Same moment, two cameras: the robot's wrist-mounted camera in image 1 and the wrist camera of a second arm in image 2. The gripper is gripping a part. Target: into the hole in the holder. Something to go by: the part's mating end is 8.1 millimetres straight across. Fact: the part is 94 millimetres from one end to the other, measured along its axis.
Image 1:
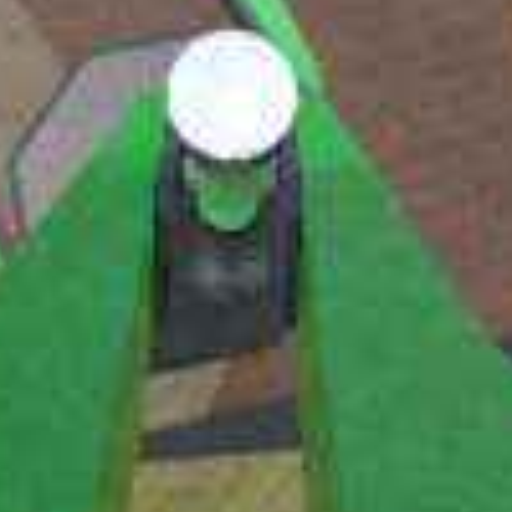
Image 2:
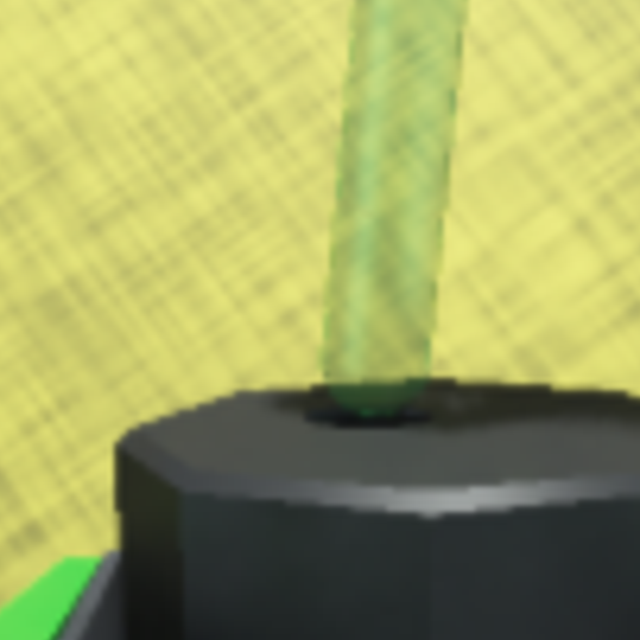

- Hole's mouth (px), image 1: (229, 200)
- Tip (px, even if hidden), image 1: (228, 200)
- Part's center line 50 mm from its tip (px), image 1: (229, 157)
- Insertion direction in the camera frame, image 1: [-0.12, 0.23, 0.97]
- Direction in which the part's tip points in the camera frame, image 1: [-0.02, 0.20, 0.98]
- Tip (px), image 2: (369, 413)
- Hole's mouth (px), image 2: (369, 416)
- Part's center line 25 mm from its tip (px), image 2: (402, 74)
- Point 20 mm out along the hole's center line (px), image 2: (367, 144)
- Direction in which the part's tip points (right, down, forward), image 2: [-0.10, 0.98, 0.19]
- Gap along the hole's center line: 0.2 mm
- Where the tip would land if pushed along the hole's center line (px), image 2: (369, 416)
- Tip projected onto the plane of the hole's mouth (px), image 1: (228, 200)
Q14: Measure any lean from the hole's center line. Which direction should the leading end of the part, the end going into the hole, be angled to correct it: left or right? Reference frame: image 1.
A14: left
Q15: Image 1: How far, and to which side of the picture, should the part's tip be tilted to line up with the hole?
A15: 6° to the left
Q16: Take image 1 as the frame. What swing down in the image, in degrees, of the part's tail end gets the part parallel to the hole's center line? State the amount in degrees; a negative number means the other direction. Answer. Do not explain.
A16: -2
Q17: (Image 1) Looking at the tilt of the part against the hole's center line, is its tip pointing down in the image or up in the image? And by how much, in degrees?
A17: Up, 2°
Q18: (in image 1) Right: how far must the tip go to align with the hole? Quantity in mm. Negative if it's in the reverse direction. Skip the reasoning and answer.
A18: 0.1
